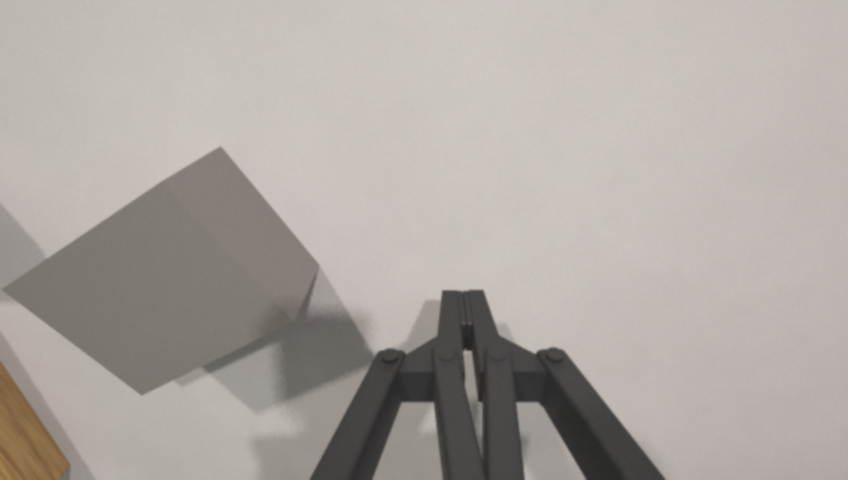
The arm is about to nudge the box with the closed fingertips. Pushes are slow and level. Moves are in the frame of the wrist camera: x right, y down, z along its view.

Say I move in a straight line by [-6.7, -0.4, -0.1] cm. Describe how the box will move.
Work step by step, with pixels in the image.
The push goes from [462, 303] to [269, 291].
In the image, it goes mostly left.
The center of mass is at [179, 275]. Projected to the push's height, it's at [172, 283].
The push's line passes through the center of mass.
Pushing left, through the center of mass, slides it with almost no turn.
Answer: It slides along with almost no turn.
